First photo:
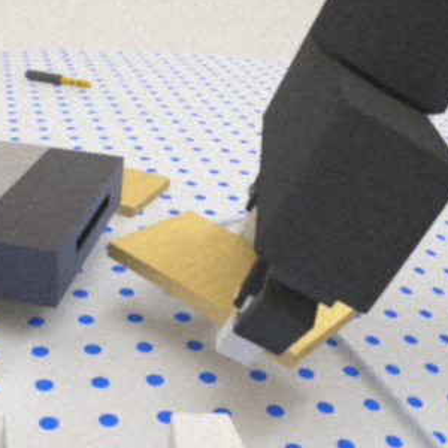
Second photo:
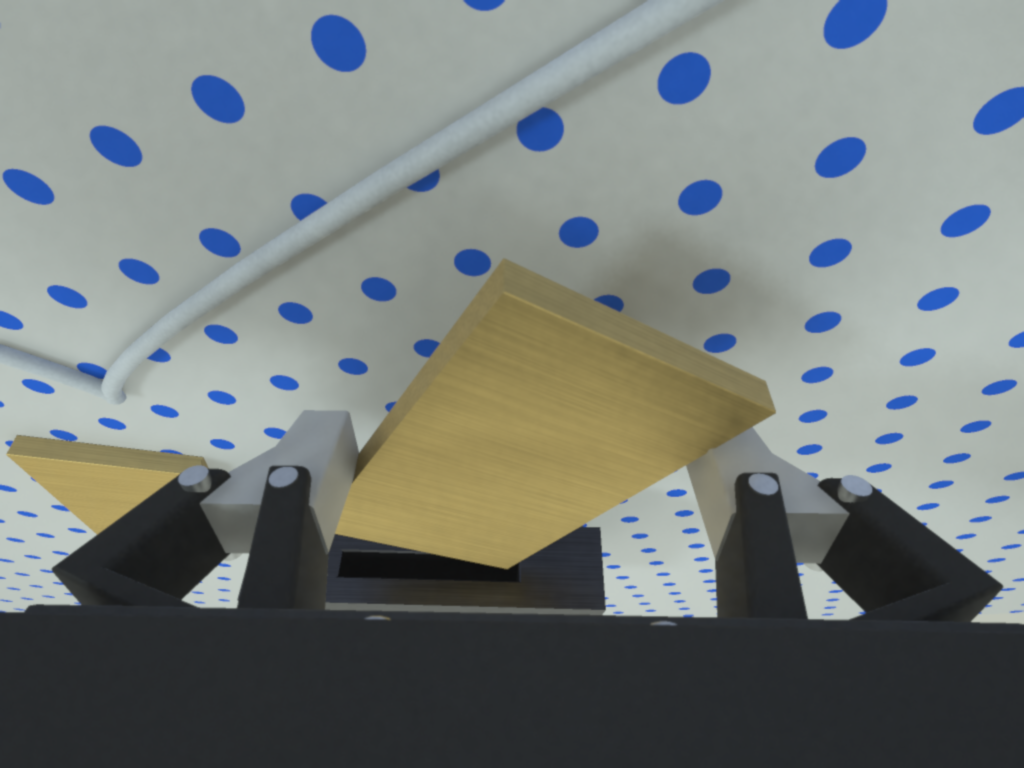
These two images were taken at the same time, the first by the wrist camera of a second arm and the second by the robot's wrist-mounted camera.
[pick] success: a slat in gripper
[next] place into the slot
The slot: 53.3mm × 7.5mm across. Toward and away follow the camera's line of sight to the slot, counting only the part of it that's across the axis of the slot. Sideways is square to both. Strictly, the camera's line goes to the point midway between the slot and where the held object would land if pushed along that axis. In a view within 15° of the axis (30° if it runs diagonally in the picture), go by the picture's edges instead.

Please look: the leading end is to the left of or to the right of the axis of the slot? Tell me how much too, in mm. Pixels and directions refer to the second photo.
0.2 mm left
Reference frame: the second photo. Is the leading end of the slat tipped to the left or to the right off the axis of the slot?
Left
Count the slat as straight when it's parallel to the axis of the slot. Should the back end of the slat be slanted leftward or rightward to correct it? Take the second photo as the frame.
It should be slanted leftward.
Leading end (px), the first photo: (150, 231)
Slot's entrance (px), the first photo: (94, 221)
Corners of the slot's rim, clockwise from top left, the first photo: (109, 190), (109, 205), (76, 256), (76, 240)
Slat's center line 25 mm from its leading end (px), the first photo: (196, 256)
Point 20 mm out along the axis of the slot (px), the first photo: (139, 229)
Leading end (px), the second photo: (419, 538)
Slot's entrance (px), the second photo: (429, 565)
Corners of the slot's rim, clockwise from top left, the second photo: (341, 550), (519, 555), (519, 580), (337, 575)
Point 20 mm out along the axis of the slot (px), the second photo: (422, 544)
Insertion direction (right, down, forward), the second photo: [-0.03, 0.54, 0.84]
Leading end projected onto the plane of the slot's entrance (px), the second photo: (428, 565)
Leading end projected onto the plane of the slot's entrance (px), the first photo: (94, 221)
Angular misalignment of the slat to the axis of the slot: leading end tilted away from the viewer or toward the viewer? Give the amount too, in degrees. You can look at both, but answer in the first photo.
25.1° away
